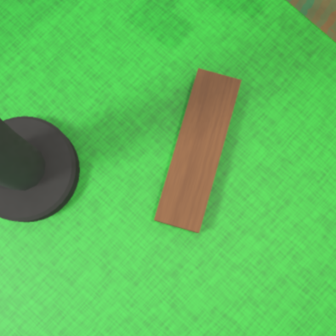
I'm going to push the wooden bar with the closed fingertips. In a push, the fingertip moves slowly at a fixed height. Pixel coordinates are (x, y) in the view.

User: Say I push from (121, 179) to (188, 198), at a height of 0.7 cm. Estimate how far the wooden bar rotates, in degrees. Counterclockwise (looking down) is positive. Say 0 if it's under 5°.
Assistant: 24
